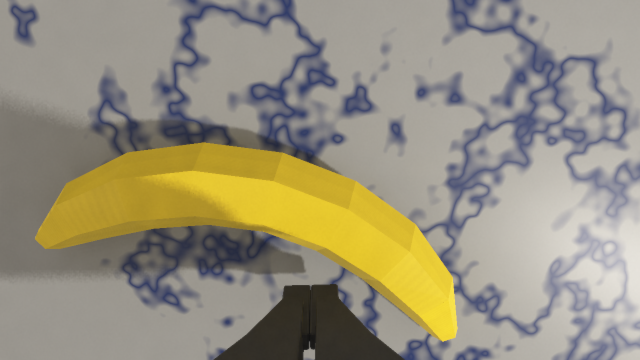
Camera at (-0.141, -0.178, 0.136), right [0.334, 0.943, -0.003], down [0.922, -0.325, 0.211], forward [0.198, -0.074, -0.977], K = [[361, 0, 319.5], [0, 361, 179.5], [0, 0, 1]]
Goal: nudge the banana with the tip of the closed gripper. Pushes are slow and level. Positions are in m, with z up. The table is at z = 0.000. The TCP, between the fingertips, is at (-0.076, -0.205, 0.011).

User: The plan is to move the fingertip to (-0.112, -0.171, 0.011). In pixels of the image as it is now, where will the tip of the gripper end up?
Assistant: (368, 172)

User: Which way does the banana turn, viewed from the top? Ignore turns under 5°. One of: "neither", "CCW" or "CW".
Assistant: CCW

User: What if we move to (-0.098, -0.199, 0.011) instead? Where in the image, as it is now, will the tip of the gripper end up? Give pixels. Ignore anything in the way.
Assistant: (307, 232)
